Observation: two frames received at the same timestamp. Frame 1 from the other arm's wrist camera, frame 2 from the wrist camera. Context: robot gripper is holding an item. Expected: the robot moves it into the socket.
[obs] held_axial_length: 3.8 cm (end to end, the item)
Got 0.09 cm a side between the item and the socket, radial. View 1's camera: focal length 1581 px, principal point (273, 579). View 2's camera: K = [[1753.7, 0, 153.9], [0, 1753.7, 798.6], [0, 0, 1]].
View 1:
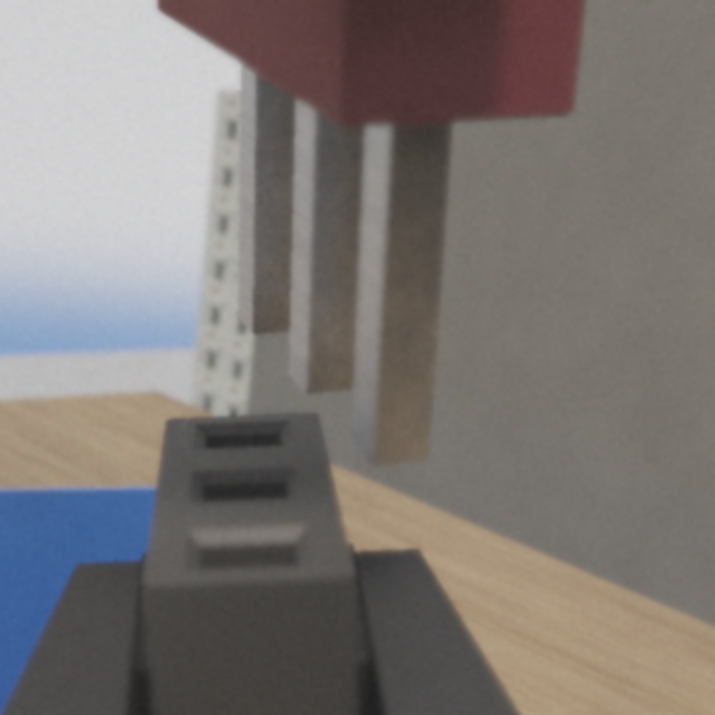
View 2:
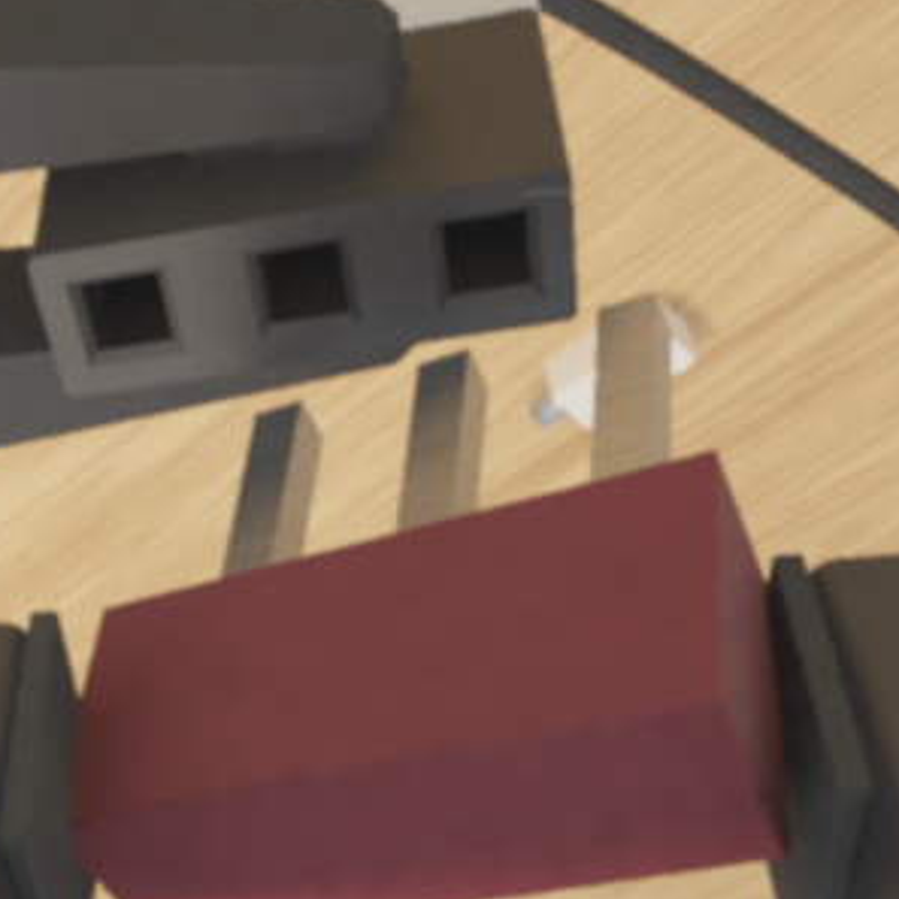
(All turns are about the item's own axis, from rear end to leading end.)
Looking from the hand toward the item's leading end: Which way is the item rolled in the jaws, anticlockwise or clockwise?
Anticlockwise

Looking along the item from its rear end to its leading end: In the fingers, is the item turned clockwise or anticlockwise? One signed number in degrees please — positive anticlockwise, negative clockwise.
+21
